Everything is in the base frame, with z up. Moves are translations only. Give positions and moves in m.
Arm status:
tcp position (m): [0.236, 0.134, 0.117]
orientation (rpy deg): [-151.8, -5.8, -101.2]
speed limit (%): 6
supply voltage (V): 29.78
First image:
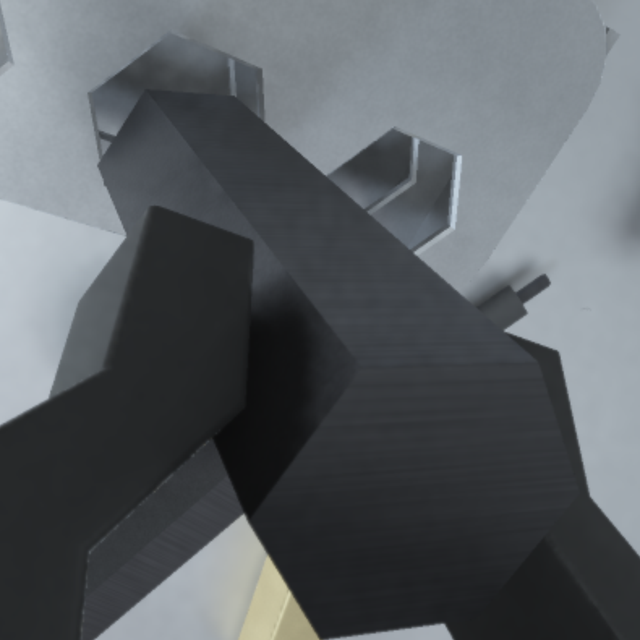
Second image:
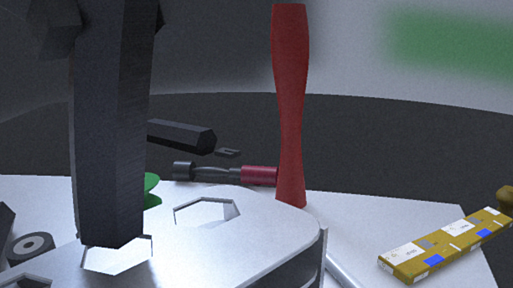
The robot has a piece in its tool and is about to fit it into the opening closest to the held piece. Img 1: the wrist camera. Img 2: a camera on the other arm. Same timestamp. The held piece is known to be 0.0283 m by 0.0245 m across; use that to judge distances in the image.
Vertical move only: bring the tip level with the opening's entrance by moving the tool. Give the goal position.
[0.236, 0.134, 0.108]
